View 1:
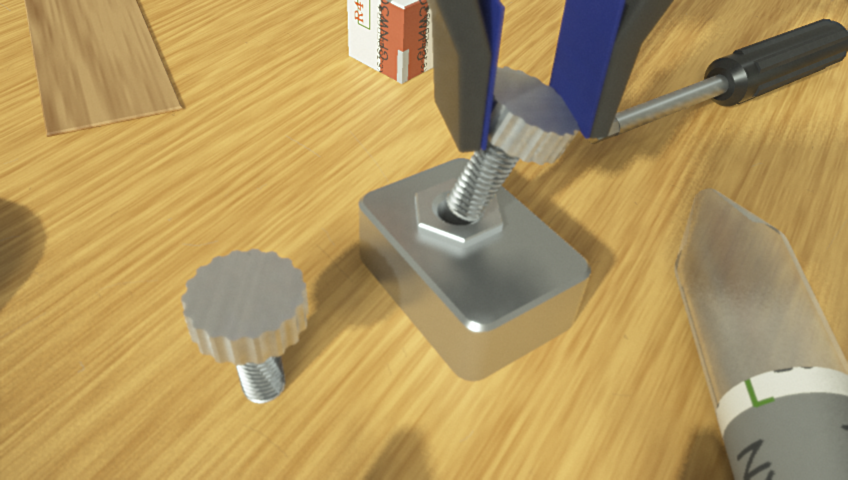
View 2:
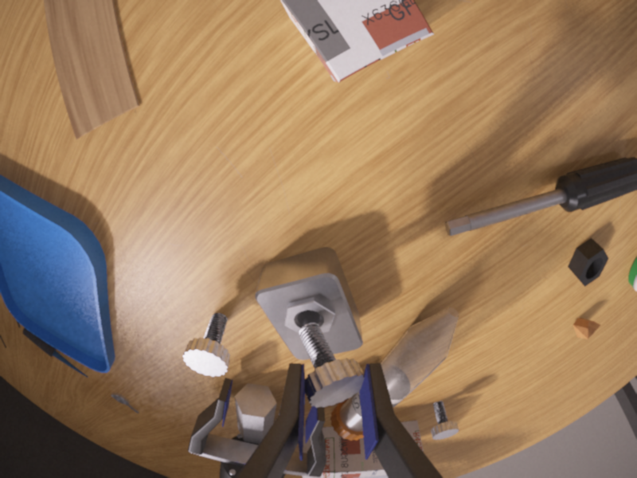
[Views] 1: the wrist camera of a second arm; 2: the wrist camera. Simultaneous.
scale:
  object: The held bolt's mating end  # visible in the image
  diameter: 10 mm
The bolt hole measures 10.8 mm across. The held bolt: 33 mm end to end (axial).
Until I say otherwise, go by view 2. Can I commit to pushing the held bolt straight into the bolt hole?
Not yet. Tilt the held bolt's rear end 22° left and 3° toward the camera, pivoting on its tip. Shift the held bolt 3.1 mm toward the camera. Then push it straight in.
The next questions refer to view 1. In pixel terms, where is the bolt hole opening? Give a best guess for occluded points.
(458, 207)
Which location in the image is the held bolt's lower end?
(463, 207)
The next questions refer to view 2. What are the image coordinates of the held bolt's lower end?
(309, 329)
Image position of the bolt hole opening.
(309, 320)
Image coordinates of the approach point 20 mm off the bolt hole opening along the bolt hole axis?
(307, 356)
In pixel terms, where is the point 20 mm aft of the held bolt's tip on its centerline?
(325, 365)
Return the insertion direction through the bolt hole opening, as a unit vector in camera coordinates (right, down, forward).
[0.01, -0.53, 0.85]
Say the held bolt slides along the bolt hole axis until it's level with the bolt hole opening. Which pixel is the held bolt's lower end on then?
(309, 325)
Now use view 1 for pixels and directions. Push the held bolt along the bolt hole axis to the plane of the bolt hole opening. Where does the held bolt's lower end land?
(462, 215)
